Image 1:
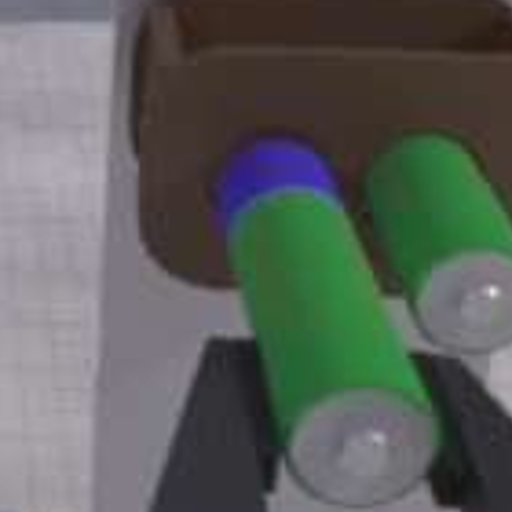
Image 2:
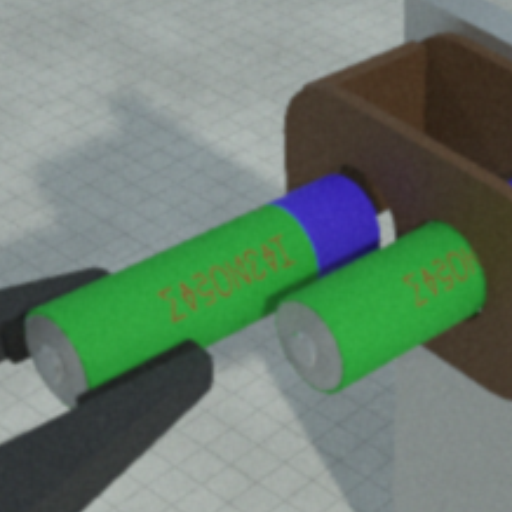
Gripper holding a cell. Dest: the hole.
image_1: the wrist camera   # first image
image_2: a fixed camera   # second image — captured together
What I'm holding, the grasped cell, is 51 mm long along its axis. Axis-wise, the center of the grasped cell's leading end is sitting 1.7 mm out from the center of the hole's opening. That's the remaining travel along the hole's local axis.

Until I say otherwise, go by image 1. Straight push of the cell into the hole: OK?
Yes. It's lined up and straight, so push it straight in.
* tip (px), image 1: (272,190)
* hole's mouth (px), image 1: (271,182)
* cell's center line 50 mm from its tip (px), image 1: (361,448)
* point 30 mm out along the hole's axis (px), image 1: (310,318)
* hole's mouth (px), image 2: (358,213)
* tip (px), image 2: (349,219)
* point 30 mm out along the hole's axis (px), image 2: (191,295)
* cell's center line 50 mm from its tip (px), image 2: (55,362)
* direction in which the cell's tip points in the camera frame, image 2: [0.66, -0.40, 0.64]
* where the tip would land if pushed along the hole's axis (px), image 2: (358,215)
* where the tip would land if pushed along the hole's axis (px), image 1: (270,184)
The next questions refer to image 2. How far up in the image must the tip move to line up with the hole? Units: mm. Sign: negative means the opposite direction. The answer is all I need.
0.2
